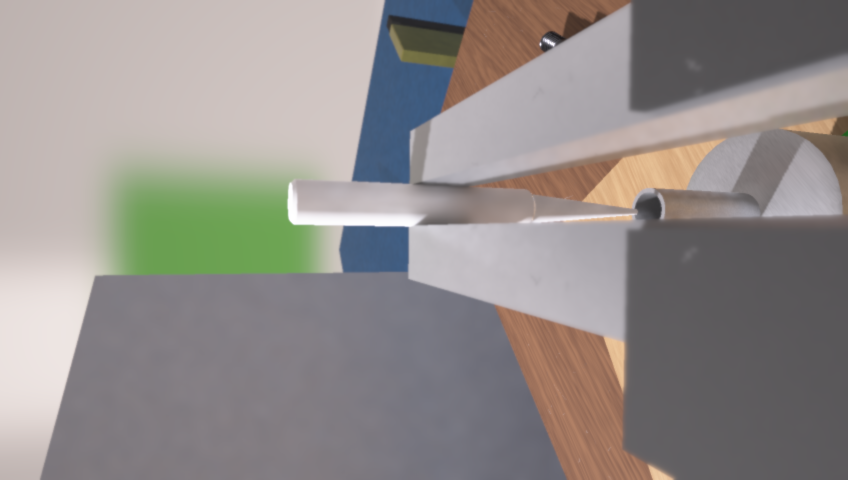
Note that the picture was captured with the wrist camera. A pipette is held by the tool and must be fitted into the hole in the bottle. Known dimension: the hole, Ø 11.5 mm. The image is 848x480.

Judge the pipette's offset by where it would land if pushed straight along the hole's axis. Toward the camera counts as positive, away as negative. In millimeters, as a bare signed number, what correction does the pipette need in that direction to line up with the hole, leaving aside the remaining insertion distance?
-1
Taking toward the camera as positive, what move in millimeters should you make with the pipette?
-1 mm
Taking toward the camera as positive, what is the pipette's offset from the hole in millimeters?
1 mm
